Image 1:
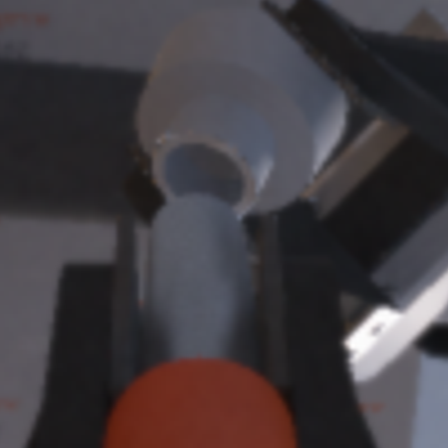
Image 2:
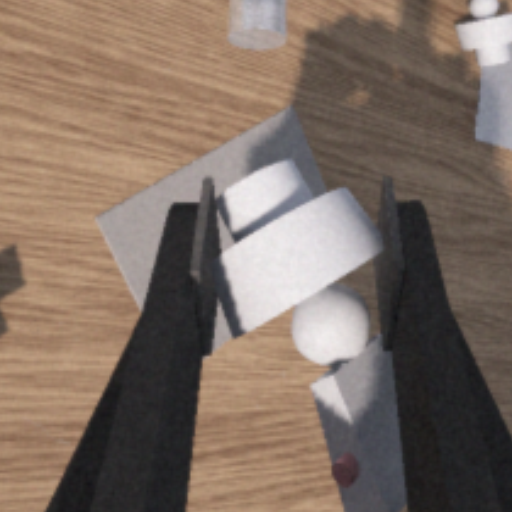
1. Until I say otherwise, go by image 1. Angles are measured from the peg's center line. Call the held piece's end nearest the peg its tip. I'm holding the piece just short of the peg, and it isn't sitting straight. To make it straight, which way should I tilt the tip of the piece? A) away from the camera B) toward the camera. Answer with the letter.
B

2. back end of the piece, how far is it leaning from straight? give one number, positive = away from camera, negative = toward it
-22°

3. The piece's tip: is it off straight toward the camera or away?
Away, by 22°.

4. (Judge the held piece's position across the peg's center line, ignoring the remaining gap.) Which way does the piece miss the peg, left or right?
right

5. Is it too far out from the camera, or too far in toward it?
Too far out from the camera, 1.1 mm.

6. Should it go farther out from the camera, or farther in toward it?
Farther in toward the camera, 1.1 mm.

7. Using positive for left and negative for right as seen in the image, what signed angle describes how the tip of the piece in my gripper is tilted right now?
20°
